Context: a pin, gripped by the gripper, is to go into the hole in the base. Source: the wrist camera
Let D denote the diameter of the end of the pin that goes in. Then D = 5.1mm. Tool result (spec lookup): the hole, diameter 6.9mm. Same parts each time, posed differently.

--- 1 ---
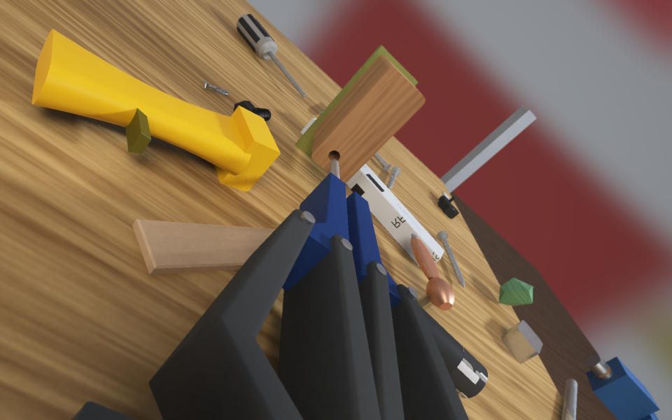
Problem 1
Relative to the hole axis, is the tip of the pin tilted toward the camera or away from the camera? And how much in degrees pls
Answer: 0°
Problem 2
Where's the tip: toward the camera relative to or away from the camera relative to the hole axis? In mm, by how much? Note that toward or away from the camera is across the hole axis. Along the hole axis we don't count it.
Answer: 0.0 mm
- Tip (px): [334, 159]

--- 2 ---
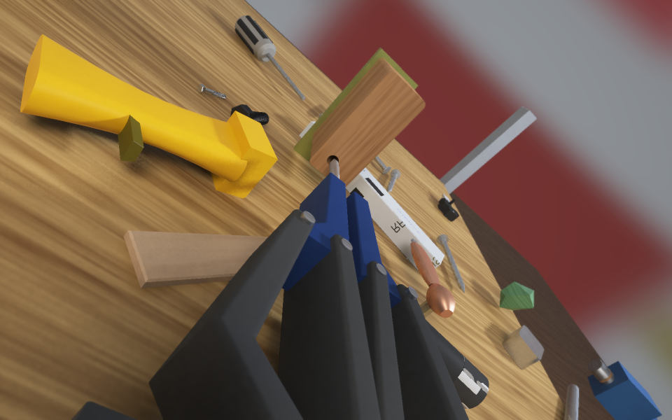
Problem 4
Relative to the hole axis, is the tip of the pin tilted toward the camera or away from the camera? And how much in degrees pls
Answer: 0°
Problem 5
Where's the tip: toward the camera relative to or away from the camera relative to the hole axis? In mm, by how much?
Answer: Toward, 1.1 mm
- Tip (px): [334, 159]

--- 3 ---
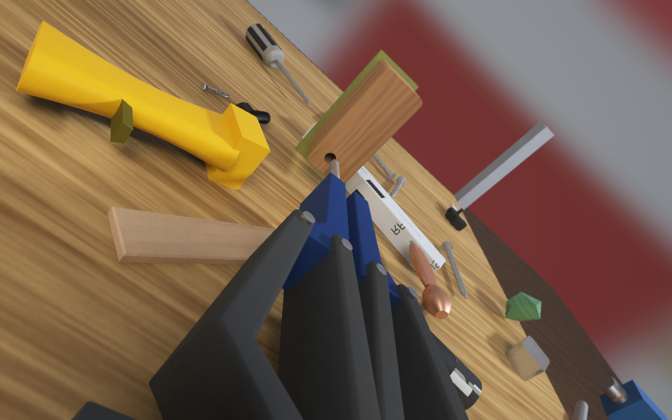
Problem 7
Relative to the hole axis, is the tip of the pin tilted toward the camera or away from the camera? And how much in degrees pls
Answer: Toward, 2°
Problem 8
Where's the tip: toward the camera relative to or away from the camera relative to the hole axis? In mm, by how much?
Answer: Toward, 0.6 mm
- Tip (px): [334, 159]

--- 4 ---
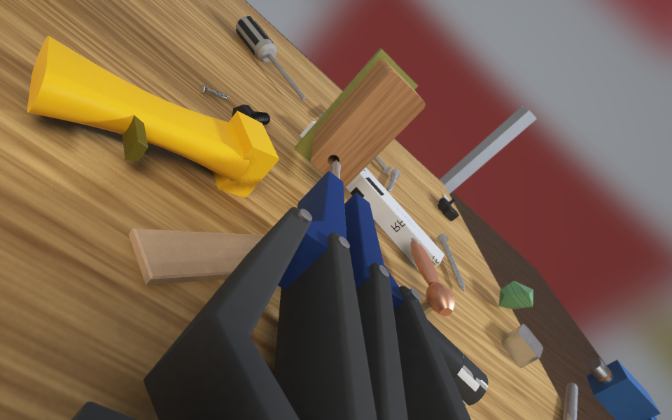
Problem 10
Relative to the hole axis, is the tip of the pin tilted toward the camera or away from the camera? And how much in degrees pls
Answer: Away, 1°
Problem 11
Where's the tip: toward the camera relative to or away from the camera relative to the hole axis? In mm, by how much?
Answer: Toward, 0.7 mm
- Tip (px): [336, 160]

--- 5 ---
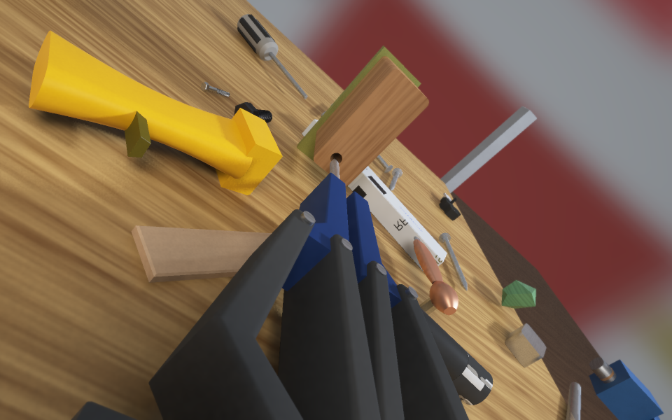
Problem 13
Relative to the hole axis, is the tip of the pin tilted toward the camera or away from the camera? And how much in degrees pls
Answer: 0°
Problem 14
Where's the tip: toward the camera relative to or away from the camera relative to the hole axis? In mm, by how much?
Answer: Toward, 0.2 mm
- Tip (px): [334, 159]

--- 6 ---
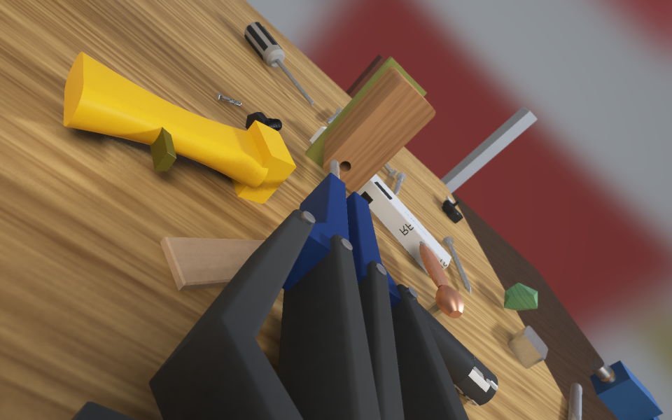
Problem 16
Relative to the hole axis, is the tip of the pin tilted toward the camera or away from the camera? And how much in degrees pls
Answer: 0°
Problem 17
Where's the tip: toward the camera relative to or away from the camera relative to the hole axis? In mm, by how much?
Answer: Toward, 7.2 mm
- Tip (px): [334, 159]

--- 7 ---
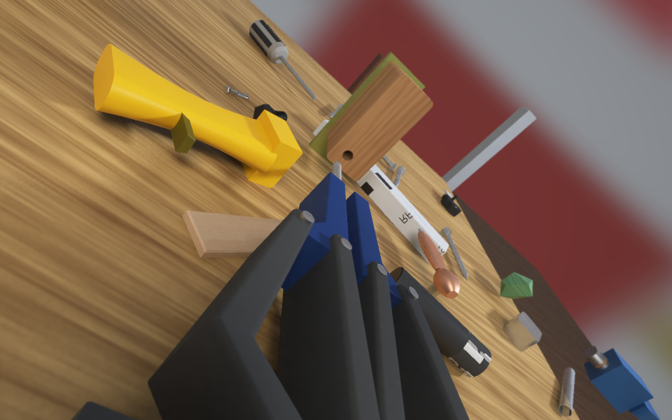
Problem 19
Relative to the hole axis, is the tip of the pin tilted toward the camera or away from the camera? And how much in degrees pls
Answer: Away, 1°
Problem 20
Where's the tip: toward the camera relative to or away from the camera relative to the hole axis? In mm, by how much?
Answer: Toward, 5.2 mm
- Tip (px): [337, 161]
